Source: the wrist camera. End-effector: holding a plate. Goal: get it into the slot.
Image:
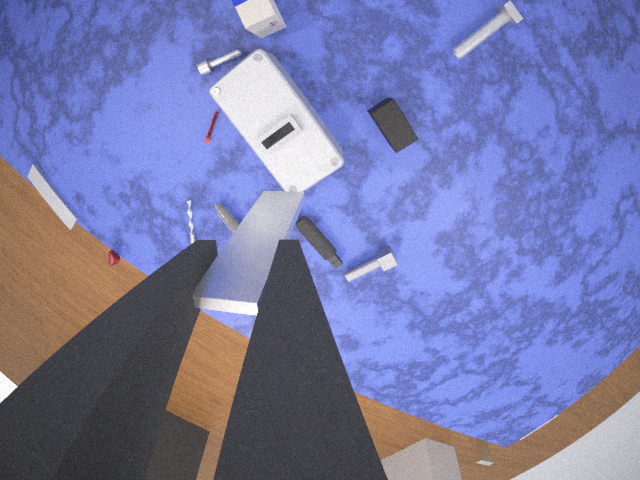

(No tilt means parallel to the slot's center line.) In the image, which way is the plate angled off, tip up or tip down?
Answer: Tip up
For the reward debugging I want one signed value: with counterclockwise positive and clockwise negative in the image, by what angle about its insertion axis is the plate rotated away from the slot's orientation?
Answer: -35°
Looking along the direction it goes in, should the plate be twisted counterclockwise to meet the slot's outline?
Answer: Yes.
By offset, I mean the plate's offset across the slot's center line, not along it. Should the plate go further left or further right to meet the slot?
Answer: left
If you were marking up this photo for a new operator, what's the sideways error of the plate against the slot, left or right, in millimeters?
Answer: Right, 9.4 mm
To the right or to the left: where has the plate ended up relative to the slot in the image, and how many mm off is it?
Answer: To the right, 9.4 mm
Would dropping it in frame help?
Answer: No
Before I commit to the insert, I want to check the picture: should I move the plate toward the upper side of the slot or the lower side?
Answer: Move it toward the upper side in the picture.
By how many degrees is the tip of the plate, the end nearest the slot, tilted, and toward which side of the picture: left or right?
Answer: 4° to the right
